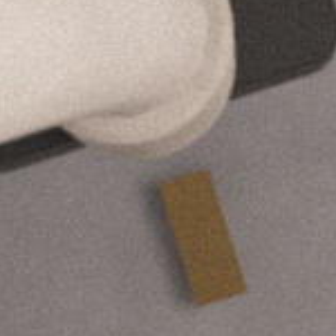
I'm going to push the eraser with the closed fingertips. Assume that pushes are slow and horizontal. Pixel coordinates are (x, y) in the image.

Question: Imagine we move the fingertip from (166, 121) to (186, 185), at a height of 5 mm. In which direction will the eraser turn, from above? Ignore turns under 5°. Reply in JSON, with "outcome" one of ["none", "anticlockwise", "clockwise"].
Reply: {"outcome": "none"}
